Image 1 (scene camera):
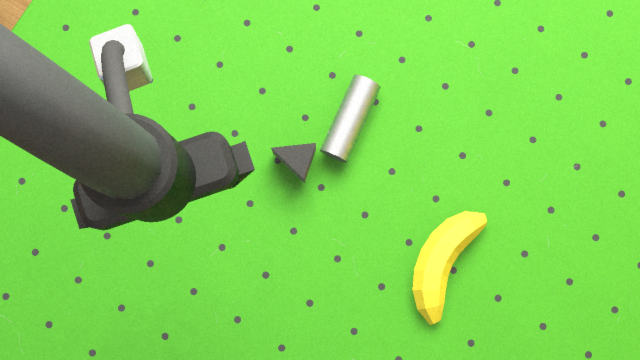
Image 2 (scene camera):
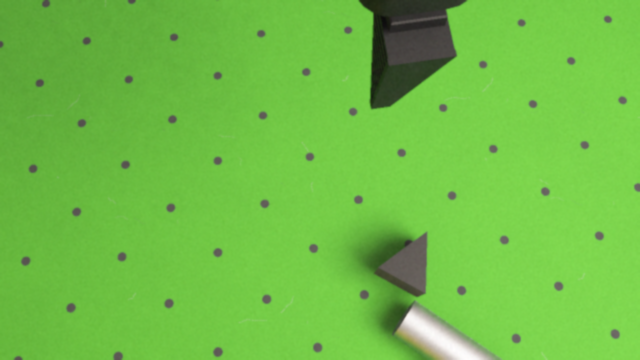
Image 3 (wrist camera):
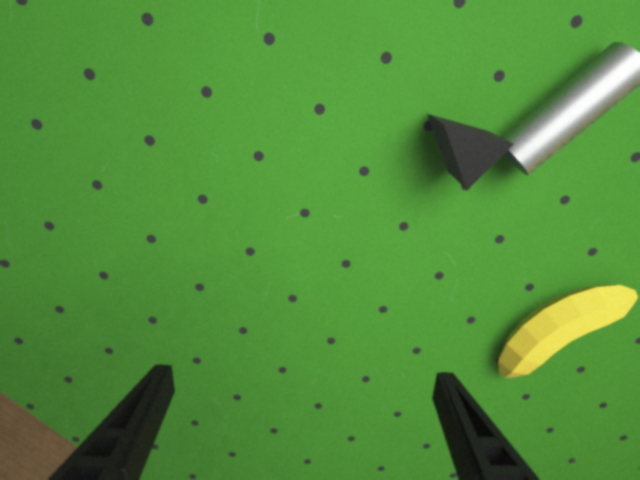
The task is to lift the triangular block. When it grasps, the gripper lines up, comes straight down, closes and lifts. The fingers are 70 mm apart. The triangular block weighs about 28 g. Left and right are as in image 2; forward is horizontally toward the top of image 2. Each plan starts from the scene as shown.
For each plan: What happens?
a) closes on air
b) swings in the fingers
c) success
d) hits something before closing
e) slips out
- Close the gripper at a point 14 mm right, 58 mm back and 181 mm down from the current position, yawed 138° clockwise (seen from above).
d
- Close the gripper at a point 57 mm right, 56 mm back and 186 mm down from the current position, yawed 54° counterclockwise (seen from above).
a
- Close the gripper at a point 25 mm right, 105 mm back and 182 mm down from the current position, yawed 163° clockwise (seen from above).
d
